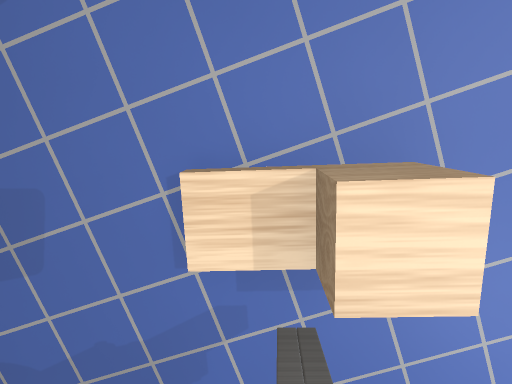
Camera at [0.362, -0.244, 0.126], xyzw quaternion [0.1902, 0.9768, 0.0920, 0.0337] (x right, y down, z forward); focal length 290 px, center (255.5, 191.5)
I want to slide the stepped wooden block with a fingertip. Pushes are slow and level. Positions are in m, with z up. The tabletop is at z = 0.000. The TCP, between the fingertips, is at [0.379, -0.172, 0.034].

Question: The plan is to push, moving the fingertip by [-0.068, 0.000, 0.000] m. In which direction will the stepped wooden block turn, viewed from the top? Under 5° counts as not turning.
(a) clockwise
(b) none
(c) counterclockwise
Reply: c

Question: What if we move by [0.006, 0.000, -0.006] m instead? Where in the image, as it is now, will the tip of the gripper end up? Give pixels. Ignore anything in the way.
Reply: [279, 336]
